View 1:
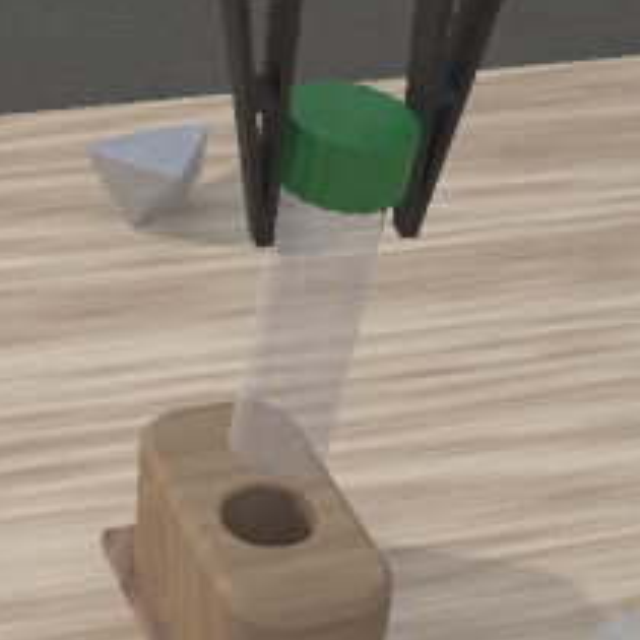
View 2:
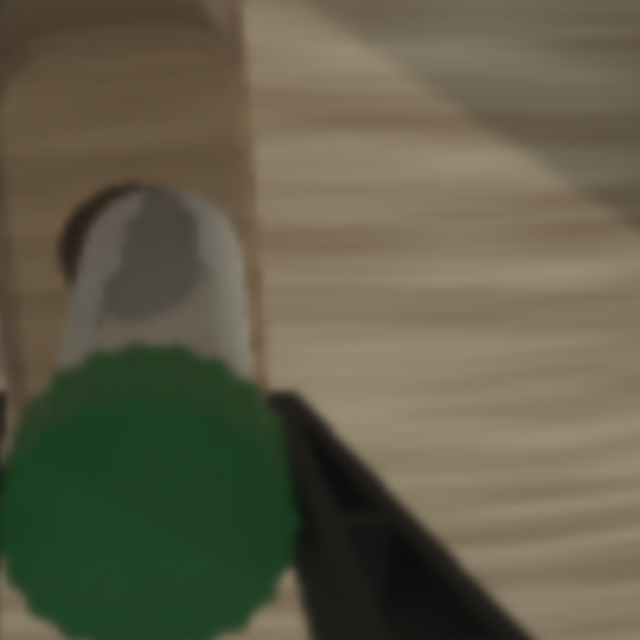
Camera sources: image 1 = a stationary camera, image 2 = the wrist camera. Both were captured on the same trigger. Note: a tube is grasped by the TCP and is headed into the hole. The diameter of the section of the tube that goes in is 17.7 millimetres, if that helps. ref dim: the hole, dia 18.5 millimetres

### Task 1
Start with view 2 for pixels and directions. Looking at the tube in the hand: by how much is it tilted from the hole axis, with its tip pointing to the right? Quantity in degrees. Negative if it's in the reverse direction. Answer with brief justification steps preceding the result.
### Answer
Tip at (161, 260)
50 mm back along its center line: (151, 437)
If it were straight, that would be at (202, 462)
The difference has a component of 45.8 px to the left
At about 12.22 px/mm, that's 45.8 / 12.22 = 3.7 mm
Its back end leans asin(3.7 / 50) = 4° that way, so its tip points to the right
Final answer: 4
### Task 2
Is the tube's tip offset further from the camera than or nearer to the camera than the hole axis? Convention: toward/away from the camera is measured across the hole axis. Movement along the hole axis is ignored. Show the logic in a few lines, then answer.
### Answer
View 2: tip at (161, 260), hole at (132, 254)
View 1: tip at (277, 448), hole at (269, 512)
Let g be the gap along the axis, d the offset away from view 2's camera, and s the offset to the right in view 2
s ≈ 3.3 mm
In view 2 it looks 1.1 mm out along the axis: 0.35 g + 0.94 d - 0.02 s = 1.1
In view 1 it looks 11.5 mm out along the axis: 0.78 g + 0.55 d - 0.31 s = 11.5
Solving: g = 20.6 mm, d = -6.4 mm
Final answer: nearer
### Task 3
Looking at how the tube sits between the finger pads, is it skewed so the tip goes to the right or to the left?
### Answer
right
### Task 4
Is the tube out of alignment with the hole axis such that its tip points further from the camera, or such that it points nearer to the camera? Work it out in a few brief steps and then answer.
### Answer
If it were straight, the tube would be seen about 21° from end-on
It's seen about 17° from end-on
Its back end leans 21 - 17 = 4° nearer to the camera, so its tip points further from the camera
Final answer: further
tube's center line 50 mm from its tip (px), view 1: (331, 210)
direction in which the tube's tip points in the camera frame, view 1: [-0.22, 0.78, 0.59]
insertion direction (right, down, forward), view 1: [-0.13, 0.80, 0.58]
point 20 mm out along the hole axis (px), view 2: (140, 314)
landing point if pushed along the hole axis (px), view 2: (150, 204)
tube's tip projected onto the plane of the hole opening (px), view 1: (268, 536)
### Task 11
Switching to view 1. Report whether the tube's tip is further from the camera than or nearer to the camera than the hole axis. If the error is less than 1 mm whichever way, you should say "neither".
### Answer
nearer
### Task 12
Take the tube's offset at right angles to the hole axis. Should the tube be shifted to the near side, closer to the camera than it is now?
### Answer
No
